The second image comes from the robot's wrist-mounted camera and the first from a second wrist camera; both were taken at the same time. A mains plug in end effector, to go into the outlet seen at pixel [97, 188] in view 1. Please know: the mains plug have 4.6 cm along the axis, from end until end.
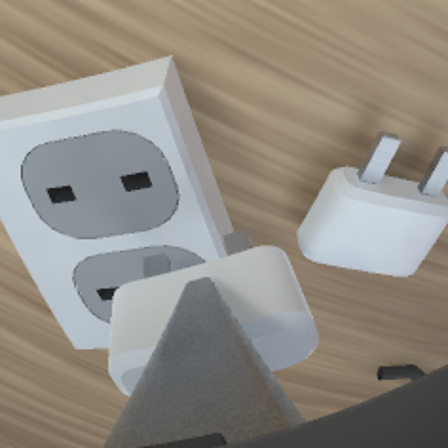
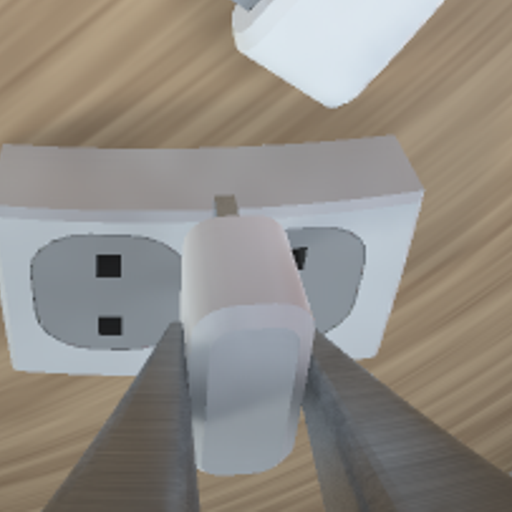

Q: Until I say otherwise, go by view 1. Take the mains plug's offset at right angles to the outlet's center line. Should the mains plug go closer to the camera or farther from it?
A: Closer

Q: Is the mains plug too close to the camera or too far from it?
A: Too far

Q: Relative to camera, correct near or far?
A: Near

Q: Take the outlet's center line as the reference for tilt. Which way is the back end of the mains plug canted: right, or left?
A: It's canted right.

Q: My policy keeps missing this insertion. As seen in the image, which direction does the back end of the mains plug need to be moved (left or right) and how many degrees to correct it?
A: Left, 7 degrees

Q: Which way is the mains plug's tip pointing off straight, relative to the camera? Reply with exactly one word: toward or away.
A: away

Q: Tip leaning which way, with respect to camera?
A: Away from the camera.

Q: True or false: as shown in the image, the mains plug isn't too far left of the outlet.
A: True

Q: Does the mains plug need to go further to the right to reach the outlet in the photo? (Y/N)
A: N
